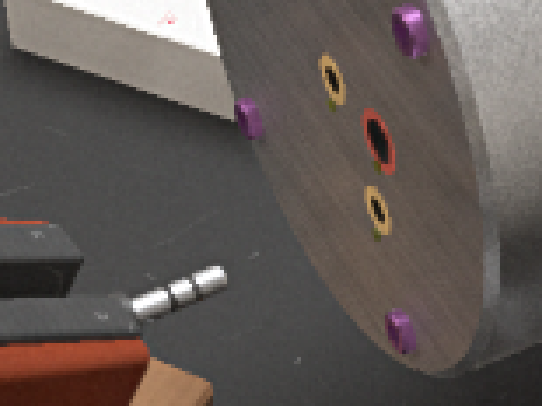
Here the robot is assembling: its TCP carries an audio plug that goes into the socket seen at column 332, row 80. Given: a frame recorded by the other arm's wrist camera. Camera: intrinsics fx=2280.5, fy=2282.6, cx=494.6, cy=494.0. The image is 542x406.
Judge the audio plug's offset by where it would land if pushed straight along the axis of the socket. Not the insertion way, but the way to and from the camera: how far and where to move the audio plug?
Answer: 10.5 mm farther from the camera
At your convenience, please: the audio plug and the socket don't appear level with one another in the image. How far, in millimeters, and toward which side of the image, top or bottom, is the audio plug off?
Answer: Toward the bottom, 19.2 mm
